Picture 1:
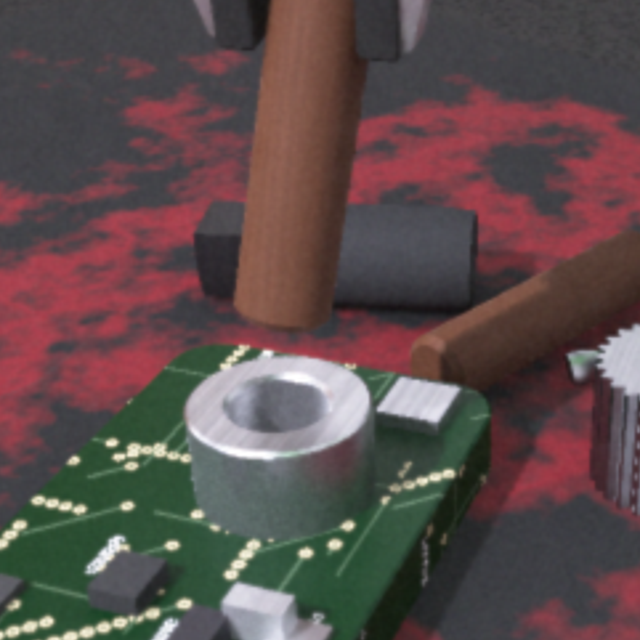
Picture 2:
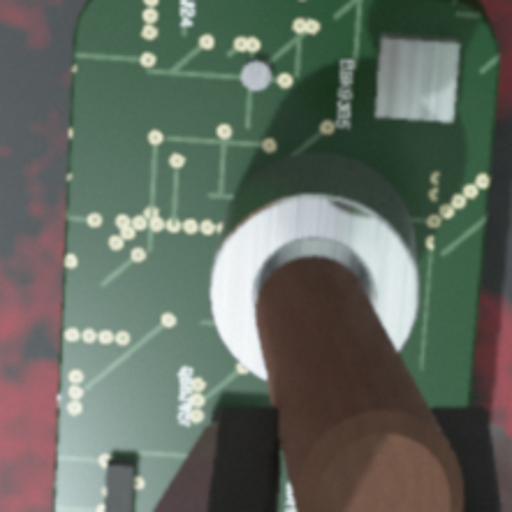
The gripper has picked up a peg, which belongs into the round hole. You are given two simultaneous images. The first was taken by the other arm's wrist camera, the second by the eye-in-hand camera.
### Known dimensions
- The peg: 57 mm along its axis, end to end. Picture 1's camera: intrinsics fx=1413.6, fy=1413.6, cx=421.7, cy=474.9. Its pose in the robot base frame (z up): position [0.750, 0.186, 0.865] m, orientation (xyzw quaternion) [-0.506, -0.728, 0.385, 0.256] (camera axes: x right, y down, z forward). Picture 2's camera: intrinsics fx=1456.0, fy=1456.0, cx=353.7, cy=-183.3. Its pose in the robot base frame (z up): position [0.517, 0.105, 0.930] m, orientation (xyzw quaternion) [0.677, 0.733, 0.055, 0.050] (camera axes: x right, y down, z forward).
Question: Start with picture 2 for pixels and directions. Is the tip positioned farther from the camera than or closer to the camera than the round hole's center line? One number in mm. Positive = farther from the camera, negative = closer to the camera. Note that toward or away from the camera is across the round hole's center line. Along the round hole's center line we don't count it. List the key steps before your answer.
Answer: Picture 2: tip at [310, 311], round hole at [314, 296]
Picture 1: tip at [281, 319], round hole at [278, 402]
Let g be the gap along the axis, d the offset away from picture 2's camera, and s the offset to the right in picture 2
s ≈ -0.4 mm
In picture 2 it looks 1.7 mm out along the axis: 0.45 g + 0.89 d = 1.7
In picture 1 it looks 11.3 mm out along the axis: 0.85 g - 0.47 d - 0.24 s = 11.3
Solving: g = 11.1 mm, d = -3.7 mm
Final answer: -3.7

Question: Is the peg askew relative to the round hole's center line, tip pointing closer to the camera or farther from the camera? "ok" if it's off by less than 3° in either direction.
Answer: farther

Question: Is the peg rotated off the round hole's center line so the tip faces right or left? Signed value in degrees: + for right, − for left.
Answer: -6
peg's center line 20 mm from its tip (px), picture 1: [300, 174]
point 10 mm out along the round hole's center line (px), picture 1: [272, 339]
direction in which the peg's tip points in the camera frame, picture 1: [-0.17, 0.90, 0.41]
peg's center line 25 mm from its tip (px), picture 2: [335, 376]
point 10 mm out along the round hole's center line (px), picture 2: [312, 336]
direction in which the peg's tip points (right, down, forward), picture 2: [-0.13, 0.08, 0.99]
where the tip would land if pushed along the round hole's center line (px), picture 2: [313, 267]
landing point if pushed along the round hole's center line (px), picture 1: [287, 388]

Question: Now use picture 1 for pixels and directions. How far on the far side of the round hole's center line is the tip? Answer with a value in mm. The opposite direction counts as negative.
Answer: +3.5

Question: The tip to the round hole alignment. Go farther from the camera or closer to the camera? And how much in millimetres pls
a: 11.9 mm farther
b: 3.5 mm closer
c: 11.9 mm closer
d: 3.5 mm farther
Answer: b
